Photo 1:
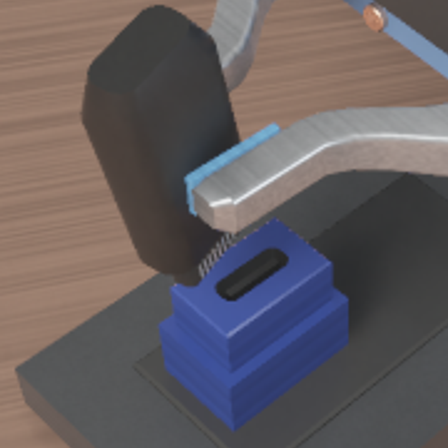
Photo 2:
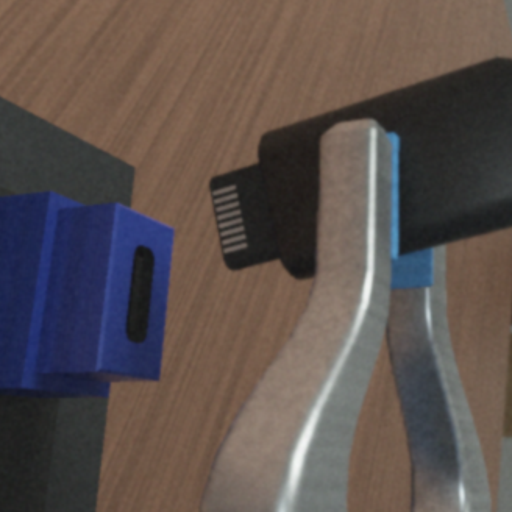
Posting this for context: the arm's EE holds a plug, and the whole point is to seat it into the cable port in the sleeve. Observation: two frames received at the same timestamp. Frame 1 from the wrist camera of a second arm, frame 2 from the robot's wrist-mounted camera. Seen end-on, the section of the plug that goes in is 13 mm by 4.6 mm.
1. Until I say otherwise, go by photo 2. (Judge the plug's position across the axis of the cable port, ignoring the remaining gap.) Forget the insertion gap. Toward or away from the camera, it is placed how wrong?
Too far away from the camera

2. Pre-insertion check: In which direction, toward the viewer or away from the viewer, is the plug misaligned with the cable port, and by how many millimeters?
Away from the viewer, 1.5 mm

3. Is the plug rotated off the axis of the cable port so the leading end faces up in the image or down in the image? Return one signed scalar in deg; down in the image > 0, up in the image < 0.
9.7

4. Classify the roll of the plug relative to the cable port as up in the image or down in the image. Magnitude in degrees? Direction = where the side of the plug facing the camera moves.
12.9° down

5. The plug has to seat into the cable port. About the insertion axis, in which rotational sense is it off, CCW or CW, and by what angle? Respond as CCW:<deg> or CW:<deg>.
CCW:12.9

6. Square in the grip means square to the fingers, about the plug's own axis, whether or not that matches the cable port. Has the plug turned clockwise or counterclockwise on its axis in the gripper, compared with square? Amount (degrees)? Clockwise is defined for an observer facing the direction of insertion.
14.0° counterclockwise

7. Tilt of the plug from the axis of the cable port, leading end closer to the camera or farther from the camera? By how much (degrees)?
0.2° closer

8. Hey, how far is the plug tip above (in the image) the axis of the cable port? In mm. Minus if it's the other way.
8.6

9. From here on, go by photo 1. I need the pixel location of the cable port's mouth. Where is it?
(252, 273)

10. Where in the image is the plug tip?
(207, 253)

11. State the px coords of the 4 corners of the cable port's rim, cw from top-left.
(209, 287), (273, 243), (293, 260), (230, 305)

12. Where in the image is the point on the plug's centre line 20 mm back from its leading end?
(182, 177)

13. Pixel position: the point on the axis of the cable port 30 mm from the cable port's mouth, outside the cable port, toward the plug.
(242, 143)

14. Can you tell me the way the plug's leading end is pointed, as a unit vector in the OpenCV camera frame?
[-0.01, 0.53, 0.85]

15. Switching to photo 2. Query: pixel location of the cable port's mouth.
(140, 293)

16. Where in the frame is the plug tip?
(224, 223)

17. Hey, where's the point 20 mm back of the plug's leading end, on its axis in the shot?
(358, 184)

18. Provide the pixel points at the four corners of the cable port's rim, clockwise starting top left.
(134, 242), (155, 250), (146, 345), (123, 340)

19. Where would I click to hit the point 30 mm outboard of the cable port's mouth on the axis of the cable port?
(341, 281)

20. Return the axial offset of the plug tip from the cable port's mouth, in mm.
12.9

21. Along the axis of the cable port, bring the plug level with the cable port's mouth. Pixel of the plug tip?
(144, 231)

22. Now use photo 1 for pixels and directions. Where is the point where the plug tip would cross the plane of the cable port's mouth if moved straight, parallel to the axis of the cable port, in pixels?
(213, 305)

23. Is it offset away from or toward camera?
Toward

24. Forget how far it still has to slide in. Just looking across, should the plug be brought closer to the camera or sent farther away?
farther away
